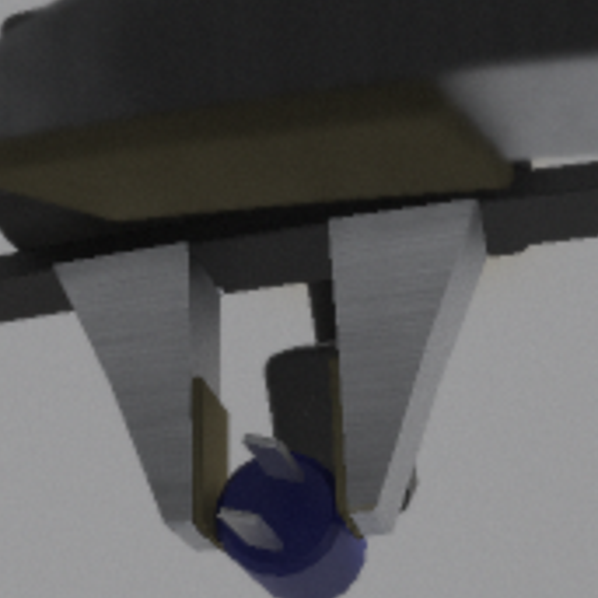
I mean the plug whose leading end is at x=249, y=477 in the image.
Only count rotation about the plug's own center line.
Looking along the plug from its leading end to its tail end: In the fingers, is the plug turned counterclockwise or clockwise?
clockwise
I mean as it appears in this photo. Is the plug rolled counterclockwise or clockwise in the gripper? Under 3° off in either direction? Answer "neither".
clockwise
